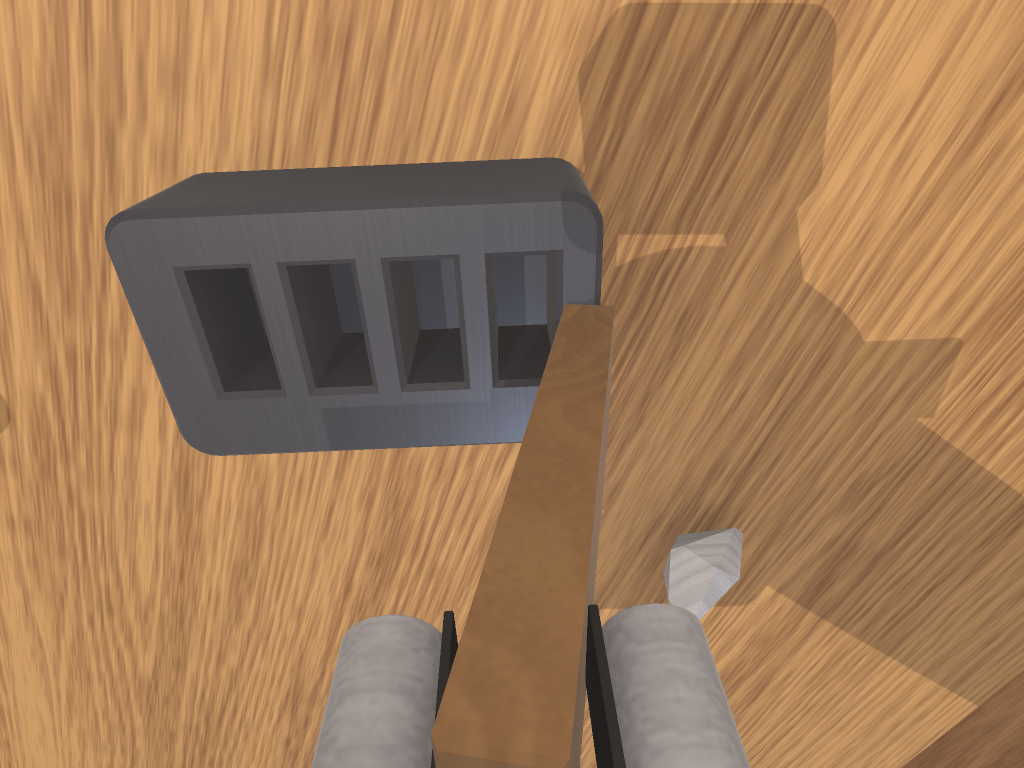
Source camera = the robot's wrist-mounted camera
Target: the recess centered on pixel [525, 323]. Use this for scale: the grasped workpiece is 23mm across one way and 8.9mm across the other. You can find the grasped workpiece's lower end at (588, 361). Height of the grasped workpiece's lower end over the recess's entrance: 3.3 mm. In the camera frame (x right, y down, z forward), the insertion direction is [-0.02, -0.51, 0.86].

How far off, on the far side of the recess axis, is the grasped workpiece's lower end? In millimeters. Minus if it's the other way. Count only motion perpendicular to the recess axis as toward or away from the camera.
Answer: 9
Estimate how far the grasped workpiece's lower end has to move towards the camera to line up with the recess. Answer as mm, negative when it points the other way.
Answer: 9
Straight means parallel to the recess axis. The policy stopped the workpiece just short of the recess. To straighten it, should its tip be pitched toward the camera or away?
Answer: Its tip should be pitched toward the camera.
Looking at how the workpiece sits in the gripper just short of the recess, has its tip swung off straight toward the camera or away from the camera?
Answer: Its tip has swung 6° away from the camera.
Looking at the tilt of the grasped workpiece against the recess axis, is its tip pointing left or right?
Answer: right
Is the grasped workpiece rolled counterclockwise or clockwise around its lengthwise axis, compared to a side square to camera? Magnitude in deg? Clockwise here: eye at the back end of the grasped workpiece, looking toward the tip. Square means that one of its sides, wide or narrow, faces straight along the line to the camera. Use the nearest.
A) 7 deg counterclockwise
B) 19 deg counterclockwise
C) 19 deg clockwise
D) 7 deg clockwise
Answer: A
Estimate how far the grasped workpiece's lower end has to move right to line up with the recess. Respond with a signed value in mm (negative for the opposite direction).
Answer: -10
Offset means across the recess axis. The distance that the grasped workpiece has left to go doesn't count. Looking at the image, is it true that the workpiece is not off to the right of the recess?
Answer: No
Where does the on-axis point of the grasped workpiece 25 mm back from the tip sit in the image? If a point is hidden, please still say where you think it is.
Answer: (576, 432)
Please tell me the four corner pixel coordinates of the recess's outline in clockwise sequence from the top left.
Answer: (491, 259), (556, 256), (556, 380), (498, 383)
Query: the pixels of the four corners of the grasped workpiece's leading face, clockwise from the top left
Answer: (568, 305), (611, 307), (606, 412), (566, 410)
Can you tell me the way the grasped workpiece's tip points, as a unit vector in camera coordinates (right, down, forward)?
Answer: [0.19, -0.45, 0.87]
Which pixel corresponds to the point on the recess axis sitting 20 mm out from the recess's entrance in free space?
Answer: (531, 378)
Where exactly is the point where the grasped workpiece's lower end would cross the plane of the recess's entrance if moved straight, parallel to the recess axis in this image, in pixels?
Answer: (585, 353)
